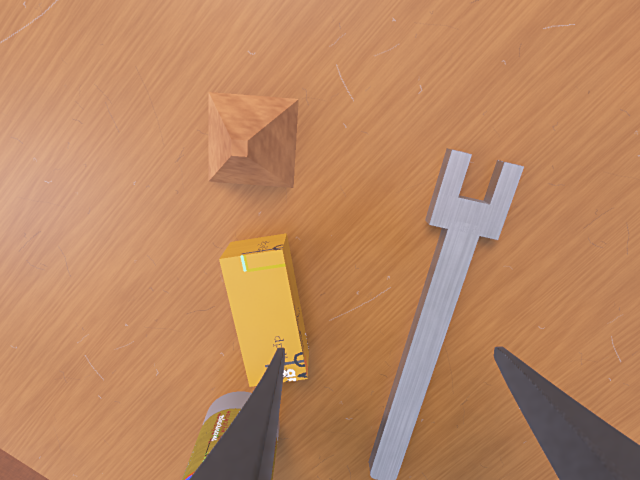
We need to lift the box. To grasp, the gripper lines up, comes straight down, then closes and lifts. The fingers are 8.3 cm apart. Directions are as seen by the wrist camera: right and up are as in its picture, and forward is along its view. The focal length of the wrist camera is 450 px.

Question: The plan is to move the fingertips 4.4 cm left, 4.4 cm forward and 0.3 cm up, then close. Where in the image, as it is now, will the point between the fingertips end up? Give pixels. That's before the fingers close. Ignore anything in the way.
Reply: (286, 323)

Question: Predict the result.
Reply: It's held firmly, and lifts cleanly.

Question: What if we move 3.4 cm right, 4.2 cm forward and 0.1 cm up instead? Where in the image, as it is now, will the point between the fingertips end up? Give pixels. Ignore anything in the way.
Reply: (444, 329)
